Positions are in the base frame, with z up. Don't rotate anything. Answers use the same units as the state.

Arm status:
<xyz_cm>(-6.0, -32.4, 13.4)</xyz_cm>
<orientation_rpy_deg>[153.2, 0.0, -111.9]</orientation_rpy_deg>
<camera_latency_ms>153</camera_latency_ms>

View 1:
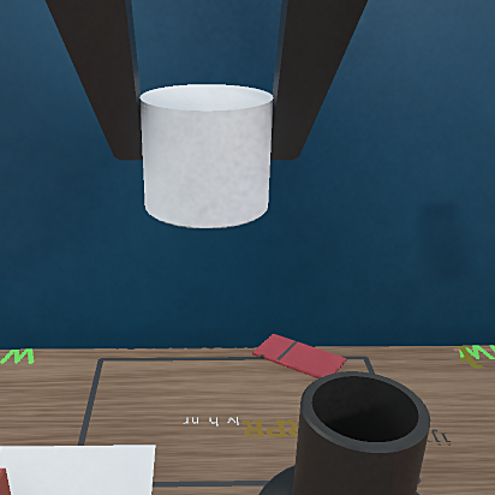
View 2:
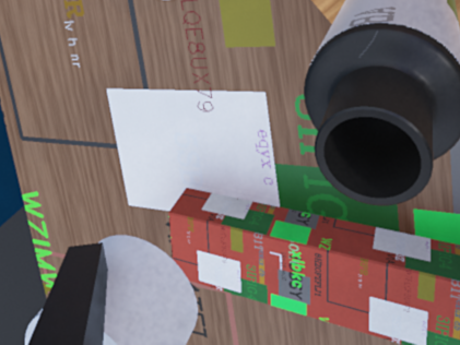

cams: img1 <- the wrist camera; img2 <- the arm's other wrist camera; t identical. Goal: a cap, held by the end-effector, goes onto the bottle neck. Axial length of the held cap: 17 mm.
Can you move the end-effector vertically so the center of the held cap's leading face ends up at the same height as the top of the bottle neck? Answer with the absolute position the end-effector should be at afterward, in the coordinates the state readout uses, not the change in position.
(-6.0, -32.4, 12.0)

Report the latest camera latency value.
153 ms
